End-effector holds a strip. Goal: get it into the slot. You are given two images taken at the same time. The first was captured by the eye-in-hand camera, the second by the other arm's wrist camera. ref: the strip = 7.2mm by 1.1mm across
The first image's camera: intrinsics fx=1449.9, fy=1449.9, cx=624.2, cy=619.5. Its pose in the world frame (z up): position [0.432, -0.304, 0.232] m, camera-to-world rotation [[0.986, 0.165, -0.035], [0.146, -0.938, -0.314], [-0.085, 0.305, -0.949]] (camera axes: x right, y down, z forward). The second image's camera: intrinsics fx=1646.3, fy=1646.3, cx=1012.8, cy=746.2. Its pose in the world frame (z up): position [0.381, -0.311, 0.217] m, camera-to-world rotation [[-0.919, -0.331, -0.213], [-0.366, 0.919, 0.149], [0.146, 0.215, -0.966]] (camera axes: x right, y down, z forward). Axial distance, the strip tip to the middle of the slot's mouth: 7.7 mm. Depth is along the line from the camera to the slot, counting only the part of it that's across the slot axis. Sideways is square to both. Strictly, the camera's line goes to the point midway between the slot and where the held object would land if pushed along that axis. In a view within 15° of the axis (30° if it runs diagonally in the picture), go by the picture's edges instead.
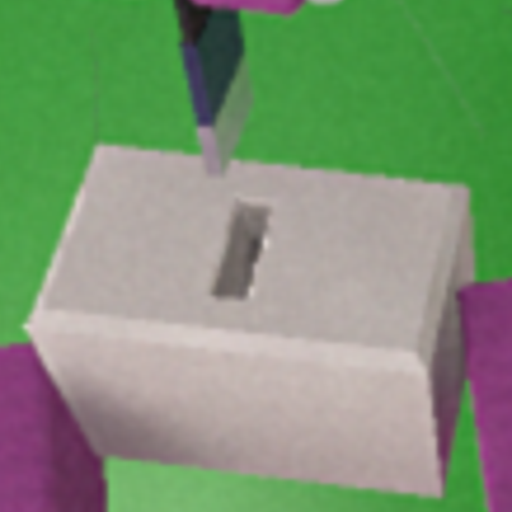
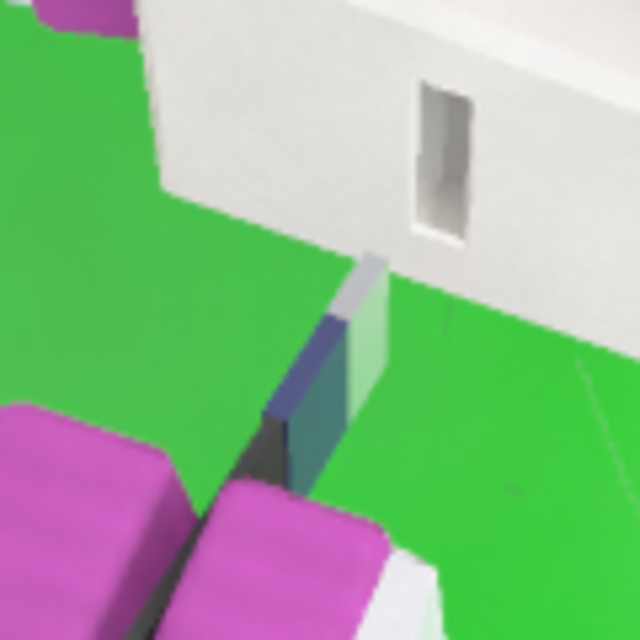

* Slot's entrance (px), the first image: (242, 246)
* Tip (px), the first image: (230, 137)
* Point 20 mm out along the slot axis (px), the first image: (176, 1)
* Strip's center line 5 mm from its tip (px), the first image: (218, 74)
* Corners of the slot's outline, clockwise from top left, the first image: (239, 199), (273, 203), (245, 296), (210, 292)
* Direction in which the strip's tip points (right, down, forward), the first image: [-0.09, 0.49, 0.87]
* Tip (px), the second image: (375, 310)
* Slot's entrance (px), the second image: (440, 168)
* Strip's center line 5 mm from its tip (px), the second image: (328, 386)
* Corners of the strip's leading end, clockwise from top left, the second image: (365, 250), (389, 260), (385, 365), (363, 357)
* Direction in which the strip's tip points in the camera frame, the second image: [0.21, -0.82, 0.54]
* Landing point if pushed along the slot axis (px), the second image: (436, 204)
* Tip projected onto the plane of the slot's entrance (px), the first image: (252, 222)
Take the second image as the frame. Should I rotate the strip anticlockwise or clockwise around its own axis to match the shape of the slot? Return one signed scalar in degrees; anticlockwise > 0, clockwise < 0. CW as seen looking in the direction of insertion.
2
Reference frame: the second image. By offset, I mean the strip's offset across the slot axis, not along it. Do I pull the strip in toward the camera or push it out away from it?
Pull it in toward the camera, 2 mm.
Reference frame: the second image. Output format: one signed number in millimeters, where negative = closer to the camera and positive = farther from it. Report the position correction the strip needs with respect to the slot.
-2
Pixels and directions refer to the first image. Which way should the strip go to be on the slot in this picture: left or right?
left
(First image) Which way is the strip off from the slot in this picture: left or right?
right
